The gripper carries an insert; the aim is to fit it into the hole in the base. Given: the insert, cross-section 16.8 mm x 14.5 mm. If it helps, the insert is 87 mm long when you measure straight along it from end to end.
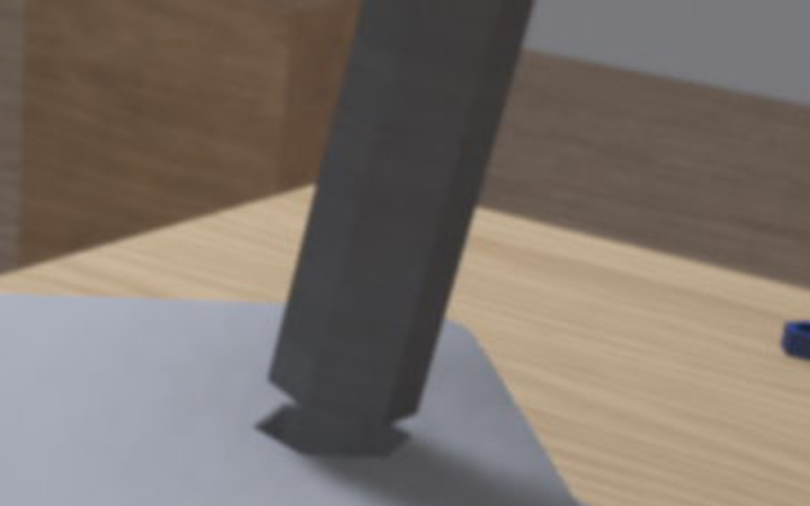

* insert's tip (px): (342, 397)
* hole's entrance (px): (333, 429)
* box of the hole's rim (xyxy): [259, 404, 408, 456]
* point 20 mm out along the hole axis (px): (351, 252)
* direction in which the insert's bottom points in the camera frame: [-0.22, 0.88, 0.43]
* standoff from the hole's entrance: 5 mm
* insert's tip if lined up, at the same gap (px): (337, 389)
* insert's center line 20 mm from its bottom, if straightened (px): (360, 215)
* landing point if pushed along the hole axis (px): (338, 437)

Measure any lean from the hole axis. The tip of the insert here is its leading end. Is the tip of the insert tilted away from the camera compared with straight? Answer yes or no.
no

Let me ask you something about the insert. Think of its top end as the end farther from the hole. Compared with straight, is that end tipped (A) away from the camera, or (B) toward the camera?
A

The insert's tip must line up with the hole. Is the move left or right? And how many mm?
left, 1 mm

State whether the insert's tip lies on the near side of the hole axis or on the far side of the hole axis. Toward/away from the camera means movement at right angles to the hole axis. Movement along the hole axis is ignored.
near side

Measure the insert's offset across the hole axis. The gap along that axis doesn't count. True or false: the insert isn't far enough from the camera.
True

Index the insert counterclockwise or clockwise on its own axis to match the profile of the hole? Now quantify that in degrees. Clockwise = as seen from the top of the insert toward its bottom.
counterclockwise, 8 degrees
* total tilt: 9 degrees
